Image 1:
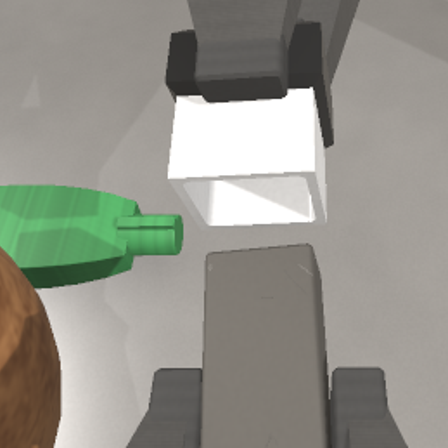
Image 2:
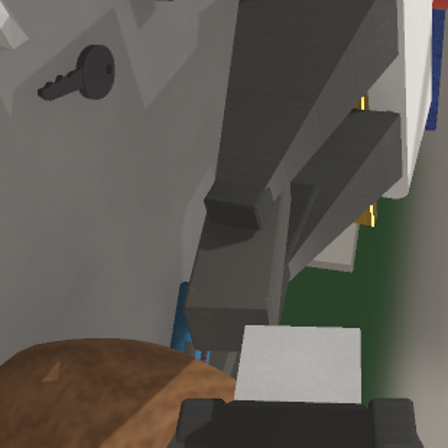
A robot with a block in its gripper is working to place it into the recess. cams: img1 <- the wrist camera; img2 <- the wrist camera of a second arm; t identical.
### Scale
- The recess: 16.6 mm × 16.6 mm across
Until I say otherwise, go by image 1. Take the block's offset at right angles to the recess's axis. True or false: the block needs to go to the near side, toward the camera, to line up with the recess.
True

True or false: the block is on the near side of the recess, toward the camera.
False

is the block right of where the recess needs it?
yes

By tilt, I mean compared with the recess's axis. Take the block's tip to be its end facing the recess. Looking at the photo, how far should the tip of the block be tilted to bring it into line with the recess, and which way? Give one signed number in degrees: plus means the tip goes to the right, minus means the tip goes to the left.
3°

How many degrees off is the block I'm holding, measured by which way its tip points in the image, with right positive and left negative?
-3°

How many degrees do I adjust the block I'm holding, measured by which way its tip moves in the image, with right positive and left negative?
3°
